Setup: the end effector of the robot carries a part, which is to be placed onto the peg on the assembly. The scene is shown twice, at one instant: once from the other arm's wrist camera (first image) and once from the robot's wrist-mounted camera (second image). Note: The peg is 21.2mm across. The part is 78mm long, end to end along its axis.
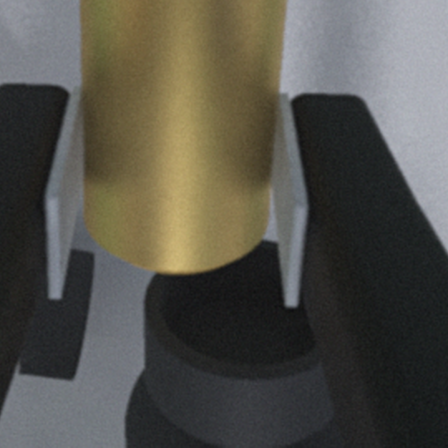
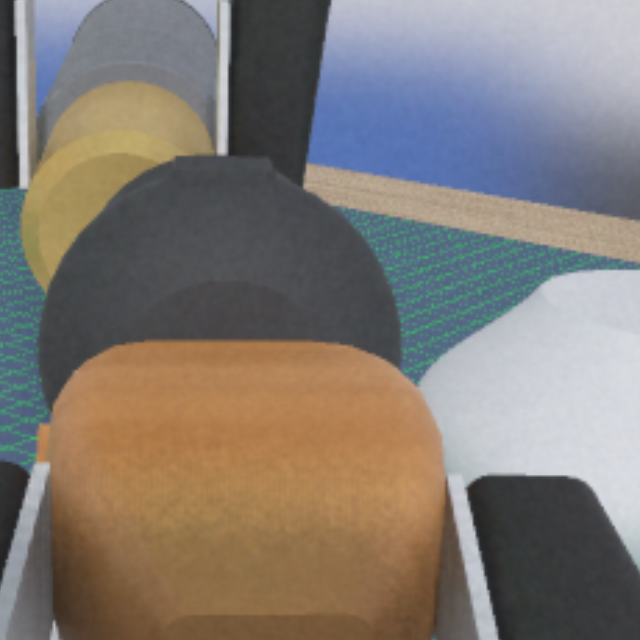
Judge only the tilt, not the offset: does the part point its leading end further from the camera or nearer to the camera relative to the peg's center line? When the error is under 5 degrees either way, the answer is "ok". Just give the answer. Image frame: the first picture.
ok
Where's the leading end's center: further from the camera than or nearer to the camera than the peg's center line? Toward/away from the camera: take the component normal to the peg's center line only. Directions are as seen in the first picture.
further
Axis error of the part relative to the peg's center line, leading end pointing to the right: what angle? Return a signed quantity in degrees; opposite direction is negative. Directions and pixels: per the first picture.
-1
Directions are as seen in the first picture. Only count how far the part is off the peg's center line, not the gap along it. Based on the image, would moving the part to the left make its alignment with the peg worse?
No
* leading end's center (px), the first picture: (248, 300)
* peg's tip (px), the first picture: (175, 225)
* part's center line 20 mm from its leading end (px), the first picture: (242, 420)
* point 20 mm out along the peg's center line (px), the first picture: (171, 358)
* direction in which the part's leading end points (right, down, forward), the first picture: [0.01, -0.90, -0.44]
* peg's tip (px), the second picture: (120, 234)
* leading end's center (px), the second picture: (210, 283)
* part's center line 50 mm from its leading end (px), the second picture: (238, 479)
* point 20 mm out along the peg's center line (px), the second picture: (113, 286)
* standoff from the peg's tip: 12.1 mm
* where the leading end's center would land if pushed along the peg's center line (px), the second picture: (208, 252)
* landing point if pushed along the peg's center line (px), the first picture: (254, 219)
